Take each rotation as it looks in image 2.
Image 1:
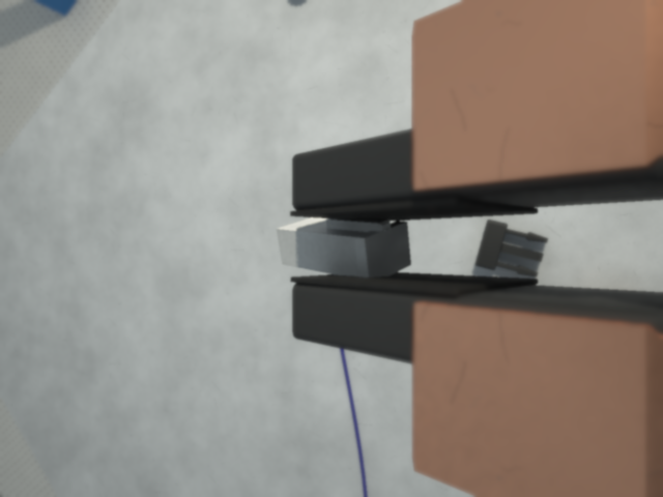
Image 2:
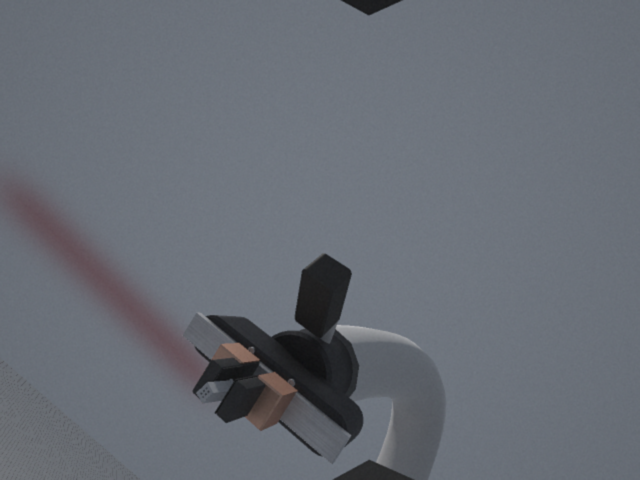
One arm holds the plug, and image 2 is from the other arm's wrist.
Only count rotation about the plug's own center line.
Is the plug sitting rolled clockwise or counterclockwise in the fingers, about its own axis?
clockwise
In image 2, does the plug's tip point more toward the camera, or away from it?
toward
